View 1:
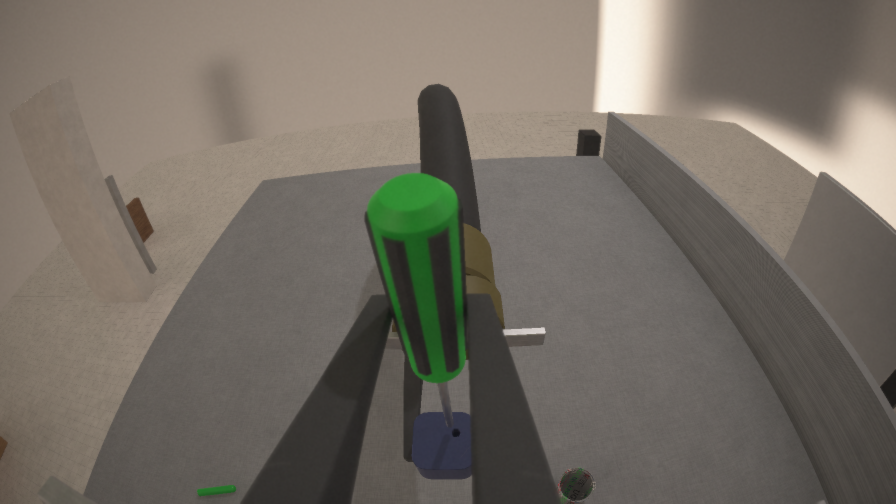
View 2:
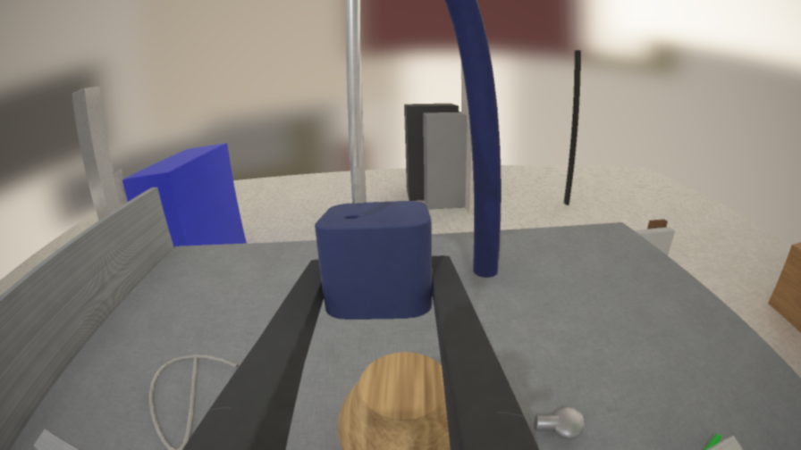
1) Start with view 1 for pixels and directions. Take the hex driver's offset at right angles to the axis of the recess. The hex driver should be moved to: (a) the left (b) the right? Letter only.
b
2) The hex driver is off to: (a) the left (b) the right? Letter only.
a
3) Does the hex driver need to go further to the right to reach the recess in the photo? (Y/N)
Y
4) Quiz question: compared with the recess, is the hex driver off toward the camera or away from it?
Away from it
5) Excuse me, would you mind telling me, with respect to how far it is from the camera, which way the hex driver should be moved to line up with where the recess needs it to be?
Nearer the camera
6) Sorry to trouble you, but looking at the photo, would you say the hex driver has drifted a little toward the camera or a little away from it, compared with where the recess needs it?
away
